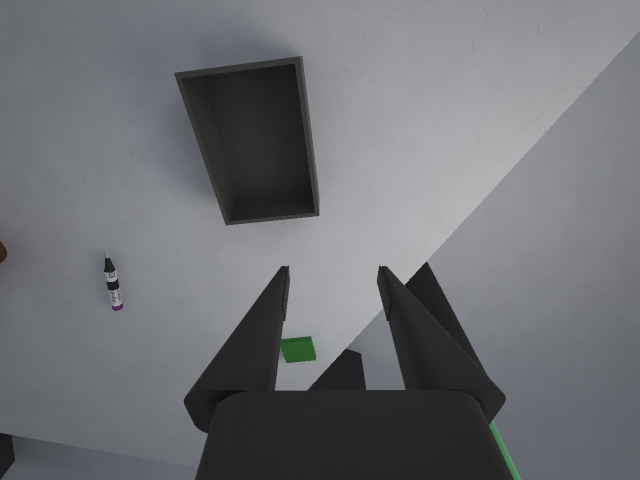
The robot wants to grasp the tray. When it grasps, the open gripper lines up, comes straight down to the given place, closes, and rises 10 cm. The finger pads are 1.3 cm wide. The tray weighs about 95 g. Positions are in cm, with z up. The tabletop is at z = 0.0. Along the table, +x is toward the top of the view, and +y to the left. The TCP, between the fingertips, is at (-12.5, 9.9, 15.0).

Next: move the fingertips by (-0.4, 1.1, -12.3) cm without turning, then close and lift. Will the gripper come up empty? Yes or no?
No

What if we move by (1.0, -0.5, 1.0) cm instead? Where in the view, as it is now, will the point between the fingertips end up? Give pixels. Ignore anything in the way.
(343, 271)

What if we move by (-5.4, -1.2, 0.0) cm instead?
(348, 331)

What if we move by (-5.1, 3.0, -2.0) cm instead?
(291, 308)

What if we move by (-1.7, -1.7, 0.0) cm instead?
(359, 294)
